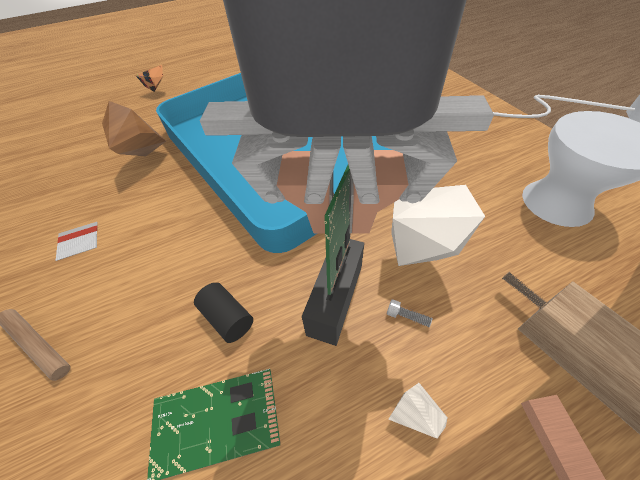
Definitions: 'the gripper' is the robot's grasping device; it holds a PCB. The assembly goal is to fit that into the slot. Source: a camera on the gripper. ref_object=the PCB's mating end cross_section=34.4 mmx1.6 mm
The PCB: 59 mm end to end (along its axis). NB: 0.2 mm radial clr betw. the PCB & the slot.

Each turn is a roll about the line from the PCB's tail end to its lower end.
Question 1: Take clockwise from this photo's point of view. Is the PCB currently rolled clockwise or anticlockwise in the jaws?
clockwise

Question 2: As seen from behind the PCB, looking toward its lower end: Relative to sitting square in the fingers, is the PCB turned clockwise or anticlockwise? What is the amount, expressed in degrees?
clockwise, 17 degrees

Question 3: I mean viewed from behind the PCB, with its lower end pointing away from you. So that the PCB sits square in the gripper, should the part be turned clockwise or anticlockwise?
anticlockwise
